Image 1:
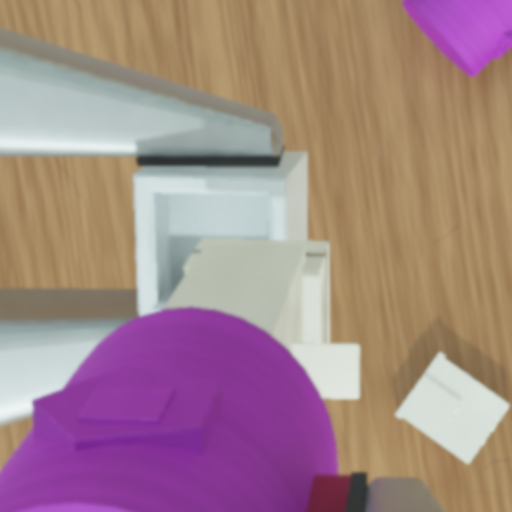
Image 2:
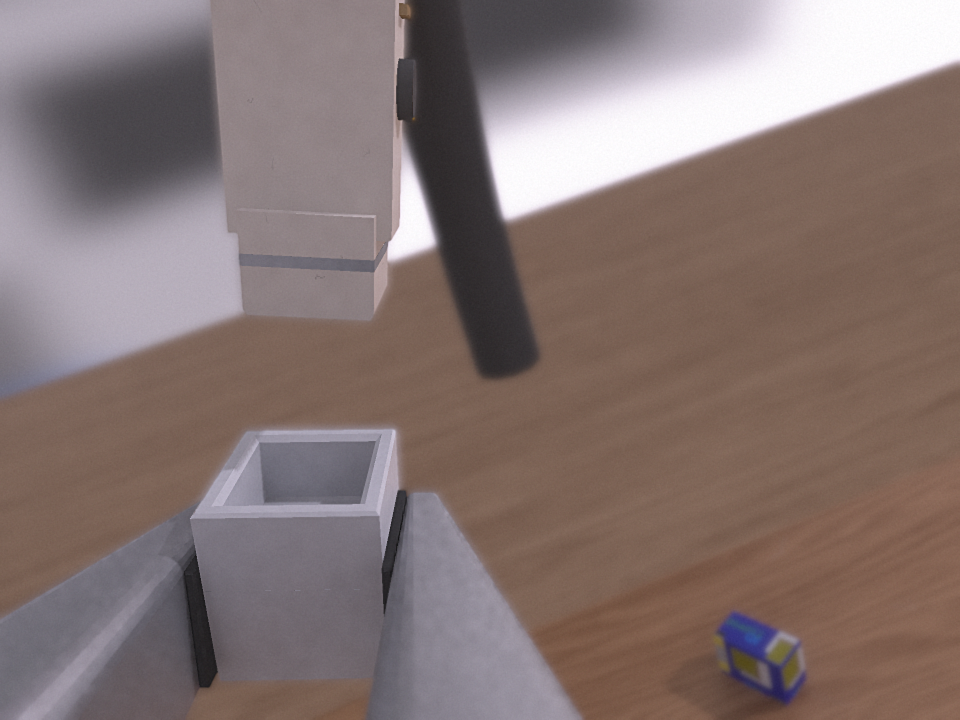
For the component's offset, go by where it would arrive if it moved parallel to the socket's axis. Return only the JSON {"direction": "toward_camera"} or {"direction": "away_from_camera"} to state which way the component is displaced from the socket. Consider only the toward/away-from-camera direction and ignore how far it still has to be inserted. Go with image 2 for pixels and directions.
{"direction": "away_from_camera"}
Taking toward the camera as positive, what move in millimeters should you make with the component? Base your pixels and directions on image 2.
9.9 mm
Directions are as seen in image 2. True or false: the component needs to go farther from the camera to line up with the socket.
False
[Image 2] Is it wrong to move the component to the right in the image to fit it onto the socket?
Yes
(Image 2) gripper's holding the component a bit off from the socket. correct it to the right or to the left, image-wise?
to the left
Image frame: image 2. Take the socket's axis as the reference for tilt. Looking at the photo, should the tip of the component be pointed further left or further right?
It should be pointed further right.
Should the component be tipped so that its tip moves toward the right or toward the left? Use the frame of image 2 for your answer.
Its tip should move toward the right.
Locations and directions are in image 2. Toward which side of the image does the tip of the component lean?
Left
